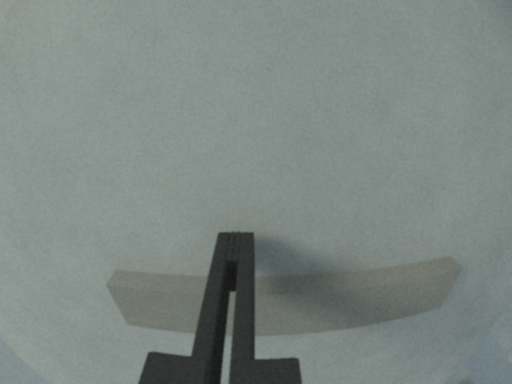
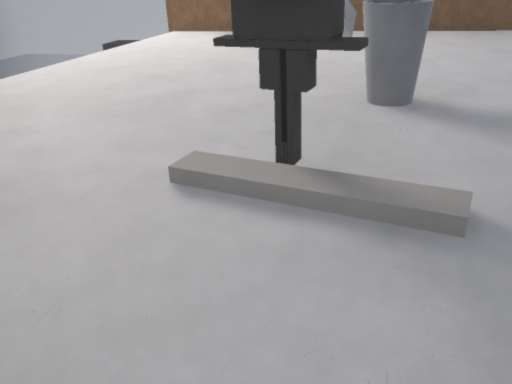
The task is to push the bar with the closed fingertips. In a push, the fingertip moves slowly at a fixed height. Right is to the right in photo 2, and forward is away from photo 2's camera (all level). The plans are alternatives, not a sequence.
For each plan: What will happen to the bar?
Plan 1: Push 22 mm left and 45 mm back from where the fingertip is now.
It slides, and turns counterclockwise by about 20° (seen from above).
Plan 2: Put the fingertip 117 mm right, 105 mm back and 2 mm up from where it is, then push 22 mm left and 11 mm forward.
It slides along with almost no turn.
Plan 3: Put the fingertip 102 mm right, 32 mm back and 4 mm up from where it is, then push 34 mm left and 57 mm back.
It slides, and turns clockwise by about 15° (seen from above).
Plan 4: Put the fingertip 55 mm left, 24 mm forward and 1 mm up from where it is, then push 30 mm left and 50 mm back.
It slides, and turns counterclockwise by about 20° (seen from above).
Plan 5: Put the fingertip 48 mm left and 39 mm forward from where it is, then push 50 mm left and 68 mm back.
It slides, and turns counterclockwise by about 20° (seen from above).
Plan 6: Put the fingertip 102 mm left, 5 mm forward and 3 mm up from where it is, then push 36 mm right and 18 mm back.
It slides along with almost no turn.
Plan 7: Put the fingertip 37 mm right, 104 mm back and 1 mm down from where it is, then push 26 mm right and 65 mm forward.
It slides, and turns counterclockwise by about 30° (seen from above).
